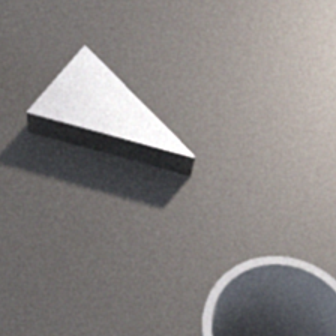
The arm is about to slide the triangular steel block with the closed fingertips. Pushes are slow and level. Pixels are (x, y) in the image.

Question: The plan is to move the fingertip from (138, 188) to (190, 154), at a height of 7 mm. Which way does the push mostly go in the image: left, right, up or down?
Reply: right

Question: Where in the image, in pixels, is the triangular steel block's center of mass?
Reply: (100, 113)

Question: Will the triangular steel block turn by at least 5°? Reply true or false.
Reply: true
